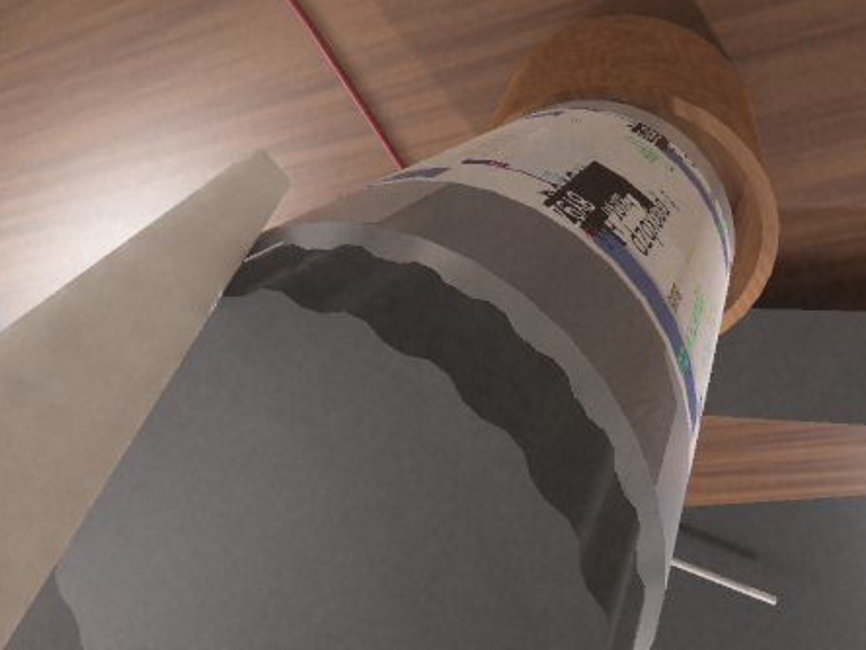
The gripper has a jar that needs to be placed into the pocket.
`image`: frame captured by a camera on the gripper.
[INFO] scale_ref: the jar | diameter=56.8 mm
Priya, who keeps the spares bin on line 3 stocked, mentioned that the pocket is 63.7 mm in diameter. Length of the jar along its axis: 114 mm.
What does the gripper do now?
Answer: Swing the jar's back end 10° right and 13° farther from the camera, pivoting on its leading end. Shift the jar 3 mm right and 5 mm farther from the camera. Then push it straight in.
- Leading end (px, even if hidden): (593, 232)
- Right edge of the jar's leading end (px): (722, 258)
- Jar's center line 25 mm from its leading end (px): (564, 268)
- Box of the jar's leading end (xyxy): [478, 108, 724, 348]
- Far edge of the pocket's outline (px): (592, 348)
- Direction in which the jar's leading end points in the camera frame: [0.37, -0.21, 0.90]
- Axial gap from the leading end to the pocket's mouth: 7 mm
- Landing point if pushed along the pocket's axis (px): (596, 215)
